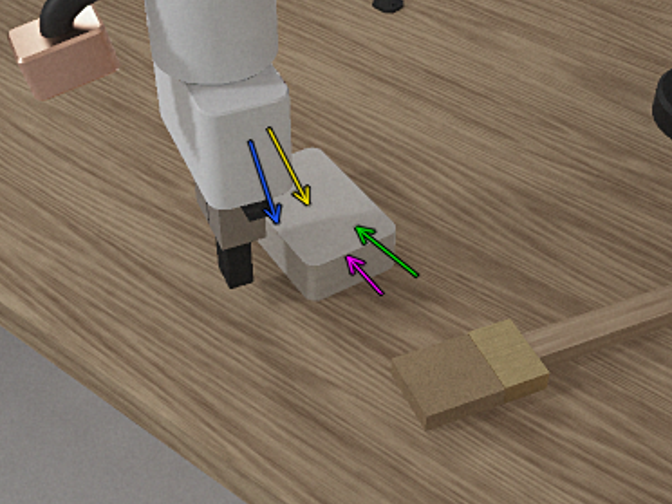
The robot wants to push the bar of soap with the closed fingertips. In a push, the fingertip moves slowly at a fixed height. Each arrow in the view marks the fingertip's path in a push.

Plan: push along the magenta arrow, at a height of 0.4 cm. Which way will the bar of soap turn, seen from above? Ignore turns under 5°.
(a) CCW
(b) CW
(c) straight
c
